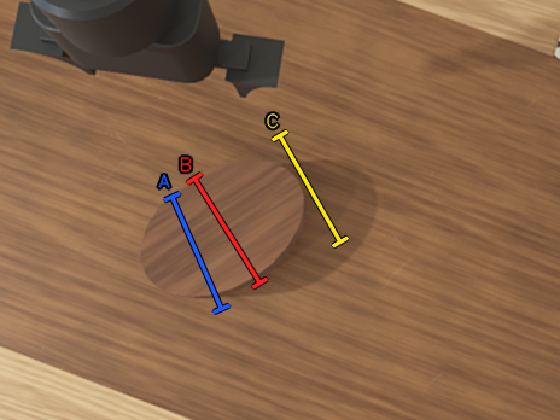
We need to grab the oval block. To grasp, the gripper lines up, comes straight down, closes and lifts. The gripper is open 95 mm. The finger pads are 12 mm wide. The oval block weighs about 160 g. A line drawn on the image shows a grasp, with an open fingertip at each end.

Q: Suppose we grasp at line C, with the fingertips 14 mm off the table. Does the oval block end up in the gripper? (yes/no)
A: no
